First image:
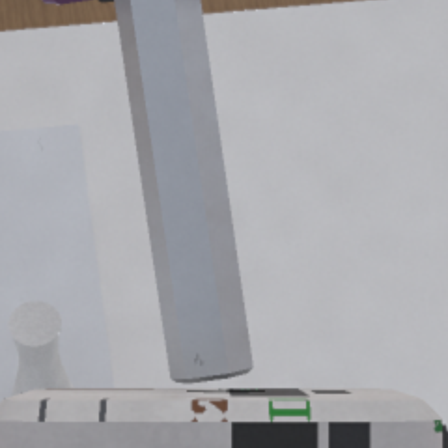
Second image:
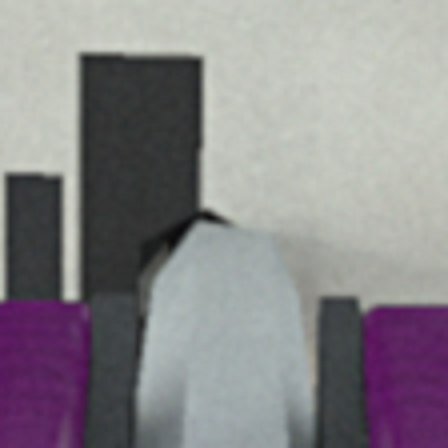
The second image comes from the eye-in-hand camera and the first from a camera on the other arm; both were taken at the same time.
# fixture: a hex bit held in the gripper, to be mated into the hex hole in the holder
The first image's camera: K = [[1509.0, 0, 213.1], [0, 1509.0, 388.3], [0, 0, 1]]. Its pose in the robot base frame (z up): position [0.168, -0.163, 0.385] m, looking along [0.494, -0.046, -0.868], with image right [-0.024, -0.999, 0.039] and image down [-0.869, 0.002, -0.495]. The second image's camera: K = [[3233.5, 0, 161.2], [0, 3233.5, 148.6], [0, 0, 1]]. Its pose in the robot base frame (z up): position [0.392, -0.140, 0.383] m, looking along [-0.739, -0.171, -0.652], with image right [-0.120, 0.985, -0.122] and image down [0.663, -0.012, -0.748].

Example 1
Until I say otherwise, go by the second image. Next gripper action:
Tilt the hex bit's tail end 8° left and 3° toward the bottom of the picture, pivoting on its tip. Twist it 23° clockwise, as seen from its tail end. Move the hex bit 1.5 mm left. Then slide it straight in.
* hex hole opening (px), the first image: (226,391)
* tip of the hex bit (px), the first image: (212,378)
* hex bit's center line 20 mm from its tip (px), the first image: (185,191)
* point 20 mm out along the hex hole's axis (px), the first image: (226,203)
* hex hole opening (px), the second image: (207,284)
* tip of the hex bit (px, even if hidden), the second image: (226,287)
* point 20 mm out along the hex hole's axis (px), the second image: (152,358)
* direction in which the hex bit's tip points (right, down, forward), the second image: [0.02, -0.13, 0.99]
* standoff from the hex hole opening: 1.4 mm
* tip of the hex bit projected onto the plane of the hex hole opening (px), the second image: (230,282)
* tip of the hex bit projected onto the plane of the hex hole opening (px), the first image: (212,391)
